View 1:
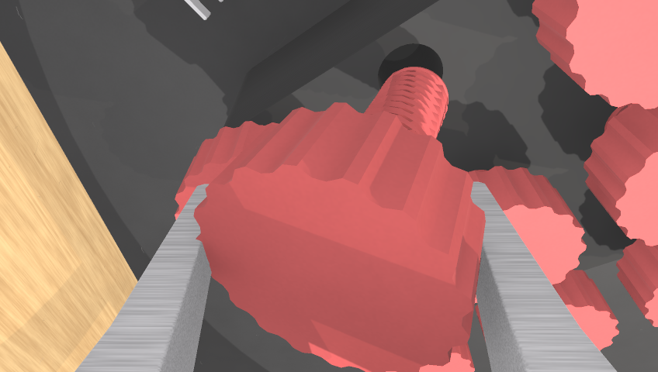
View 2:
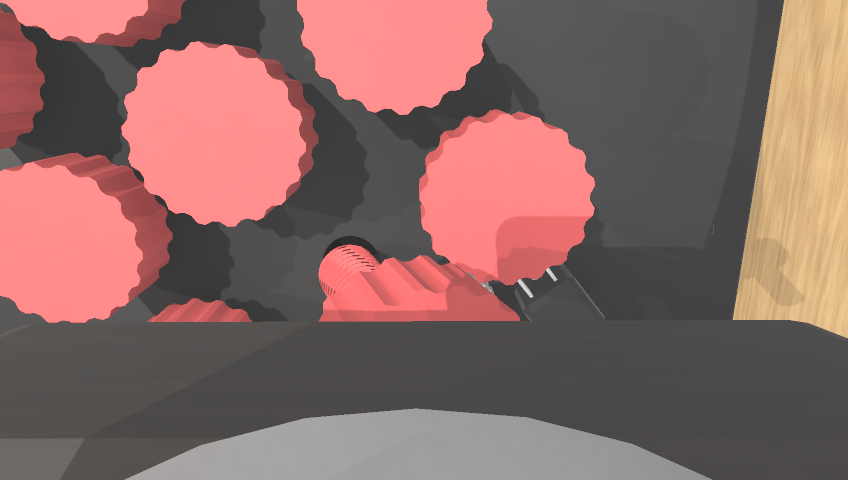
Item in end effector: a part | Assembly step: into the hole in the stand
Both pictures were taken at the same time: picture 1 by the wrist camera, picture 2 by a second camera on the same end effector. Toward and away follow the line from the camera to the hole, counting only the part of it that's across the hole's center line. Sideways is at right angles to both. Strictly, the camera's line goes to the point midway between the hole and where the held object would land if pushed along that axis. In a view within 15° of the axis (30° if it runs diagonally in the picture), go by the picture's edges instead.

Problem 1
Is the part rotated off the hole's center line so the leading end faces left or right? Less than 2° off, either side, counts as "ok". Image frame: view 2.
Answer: left
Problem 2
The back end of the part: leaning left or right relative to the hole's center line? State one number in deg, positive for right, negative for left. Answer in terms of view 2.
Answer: 20
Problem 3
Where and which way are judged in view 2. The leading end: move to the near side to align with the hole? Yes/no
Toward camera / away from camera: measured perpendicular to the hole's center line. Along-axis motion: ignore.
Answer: no
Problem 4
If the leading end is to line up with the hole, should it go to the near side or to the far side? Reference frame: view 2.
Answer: far side
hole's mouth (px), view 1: (410, 75)
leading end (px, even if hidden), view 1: (415, 97)
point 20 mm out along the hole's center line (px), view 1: (420, 105)
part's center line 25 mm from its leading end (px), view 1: (393, 140)
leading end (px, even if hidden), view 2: (347, 271)
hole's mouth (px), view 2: (351, 263)
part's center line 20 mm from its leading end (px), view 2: (363, 294)
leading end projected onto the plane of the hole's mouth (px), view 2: (351, 259)
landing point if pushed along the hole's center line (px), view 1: (409, 80)
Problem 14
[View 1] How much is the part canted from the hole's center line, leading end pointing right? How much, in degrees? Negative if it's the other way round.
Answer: 19
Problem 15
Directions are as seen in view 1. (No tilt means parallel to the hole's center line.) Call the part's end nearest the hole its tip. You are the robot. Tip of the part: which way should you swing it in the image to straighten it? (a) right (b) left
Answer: b
